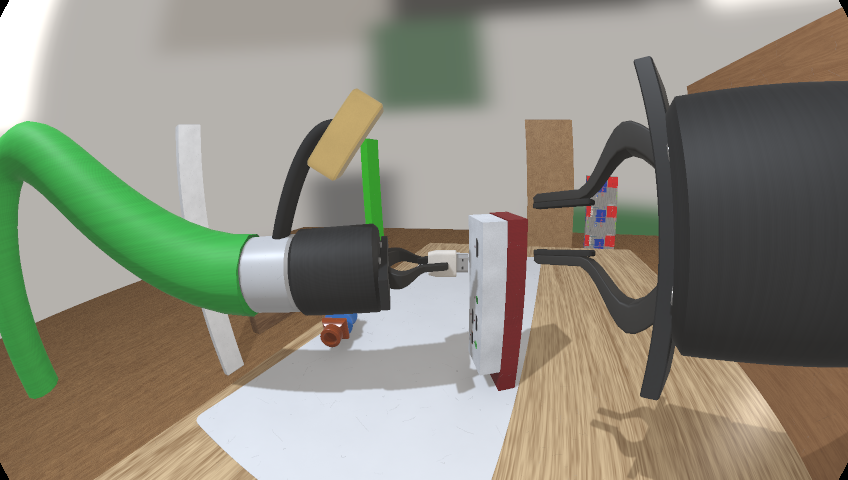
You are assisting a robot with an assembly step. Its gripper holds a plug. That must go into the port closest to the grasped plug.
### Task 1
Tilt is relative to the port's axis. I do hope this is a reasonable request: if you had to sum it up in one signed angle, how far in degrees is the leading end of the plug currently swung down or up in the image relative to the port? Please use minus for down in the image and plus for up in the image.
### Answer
-5°
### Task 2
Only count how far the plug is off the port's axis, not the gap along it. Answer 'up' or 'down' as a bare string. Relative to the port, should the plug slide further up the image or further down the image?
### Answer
up
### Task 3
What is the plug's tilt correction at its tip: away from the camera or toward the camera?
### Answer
The tip needs 11° away from the camera.
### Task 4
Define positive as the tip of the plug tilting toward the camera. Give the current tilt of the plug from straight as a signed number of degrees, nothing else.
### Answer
11
